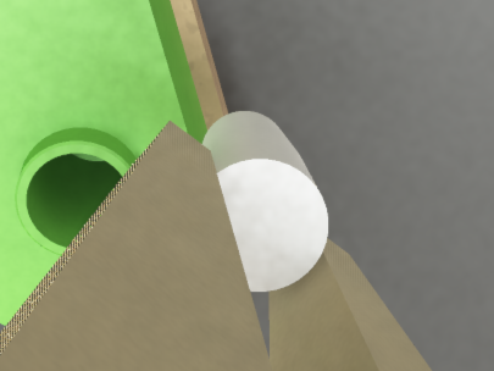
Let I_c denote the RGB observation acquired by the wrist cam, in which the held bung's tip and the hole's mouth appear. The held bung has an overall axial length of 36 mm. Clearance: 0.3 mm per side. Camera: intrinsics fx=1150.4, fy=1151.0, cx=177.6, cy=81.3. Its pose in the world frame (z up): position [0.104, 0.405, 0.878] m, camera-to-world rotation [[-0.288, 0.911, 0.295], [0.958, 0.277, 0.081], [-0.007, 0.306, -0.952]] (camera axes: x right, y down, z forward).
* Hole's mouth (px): [78, 201]
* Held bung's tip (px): [244, 153]
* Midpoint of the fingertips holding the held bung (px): [239, 206]
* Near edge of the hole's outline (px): [79, 153]
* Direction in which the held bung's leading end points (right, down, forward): [0.01, -0.17, 0.98]
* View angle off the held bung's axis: 14 deg
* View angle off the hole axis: 24 deg
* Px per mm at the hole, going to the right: 6.8
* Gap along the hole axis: 1.0 mm
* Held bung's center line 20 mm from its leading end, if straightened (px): [251, 209]
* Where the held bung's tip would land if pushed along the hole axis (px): [243, 150]
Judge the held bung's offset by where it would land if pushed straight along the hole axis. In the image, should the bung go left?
Yes
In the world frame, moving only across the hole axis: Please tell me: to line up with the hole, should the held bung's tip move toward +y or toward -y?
-y
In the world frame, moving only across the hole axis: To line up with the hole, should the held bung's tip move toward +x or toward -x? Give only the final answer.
+x
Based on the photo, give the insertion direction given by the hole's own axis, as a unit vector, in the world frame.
[0.00, 0.00, -1.00]
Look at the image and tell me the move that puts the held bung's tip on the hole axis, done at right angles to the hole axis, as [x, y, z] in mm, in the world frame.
[14.9, -21.0, 0.0]
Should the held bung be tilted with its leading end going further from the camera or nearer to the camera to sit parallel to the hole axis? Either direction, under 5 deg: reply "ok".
Nearer
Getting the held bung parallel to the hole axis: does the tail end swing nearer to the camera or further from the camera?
Further
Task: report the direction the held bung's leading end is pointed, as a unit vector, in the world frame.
[0.13, 0.04, -0.99]
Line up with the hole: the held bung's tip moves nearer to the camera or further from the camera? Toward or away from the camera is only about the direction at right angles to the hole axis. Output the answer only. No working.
Further
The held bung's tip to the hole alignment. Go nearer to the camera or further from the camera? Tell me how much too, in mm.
9.6 mm further
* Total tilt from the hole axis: 8 deg
